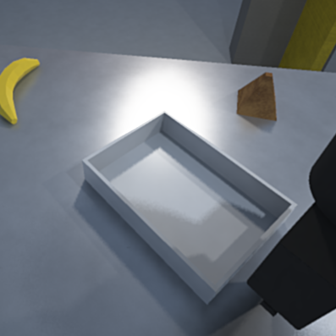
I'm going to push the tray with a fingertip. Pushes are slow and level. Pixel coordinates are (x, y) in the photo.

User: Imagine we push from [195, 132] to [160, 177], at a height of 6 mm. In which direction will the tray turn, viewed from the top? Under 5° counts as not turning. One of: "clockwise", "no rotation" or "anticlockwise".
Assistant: anticlockwise
